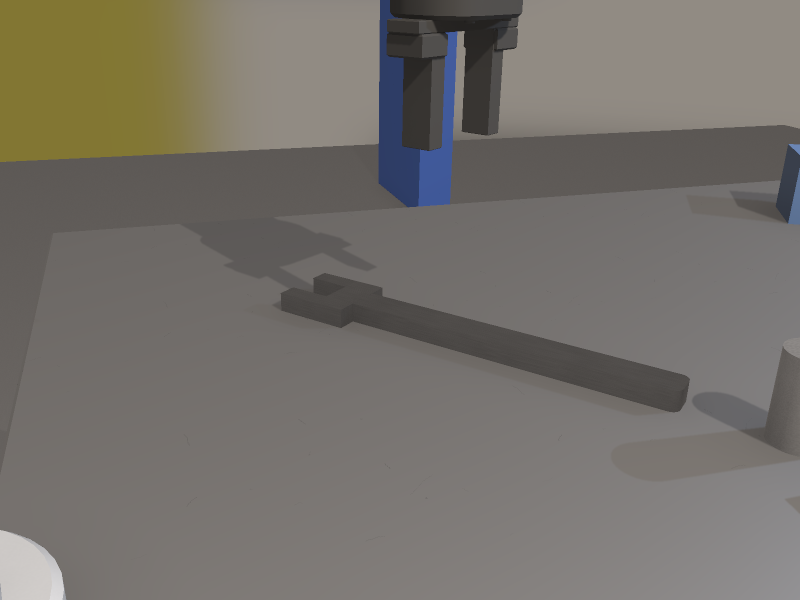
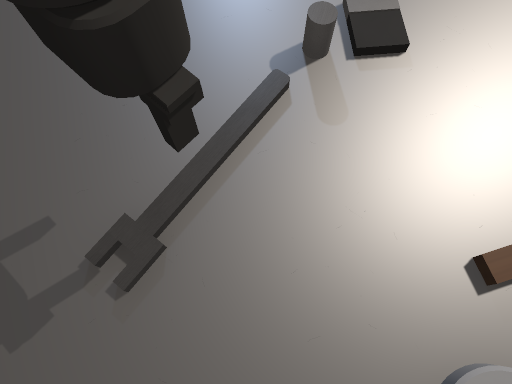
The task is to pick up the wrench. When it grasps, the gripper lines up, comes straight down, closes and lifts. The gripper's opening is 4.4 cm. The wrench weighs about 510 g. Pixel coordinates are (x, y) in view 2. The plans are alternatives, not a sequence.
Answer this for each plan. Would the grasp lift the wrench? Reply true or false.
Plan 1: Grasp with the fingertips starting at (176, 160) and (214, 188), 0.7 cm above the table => true
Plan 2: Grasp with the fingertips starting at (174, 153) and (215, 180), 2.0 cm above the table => false
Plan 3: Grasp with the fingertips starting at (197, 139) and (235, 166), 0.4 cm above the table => true
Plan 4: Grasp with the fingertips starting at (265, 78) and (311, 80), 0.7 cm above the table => false
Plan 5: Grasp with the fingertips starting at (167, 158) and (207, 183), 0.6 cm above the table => true
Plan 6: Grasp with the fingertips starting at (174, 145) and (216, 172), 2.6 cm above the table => false
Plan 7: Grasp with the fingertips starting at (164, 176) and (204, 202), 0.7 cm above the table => true
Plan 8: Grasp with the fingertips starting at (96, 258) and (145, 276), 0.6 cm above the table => false
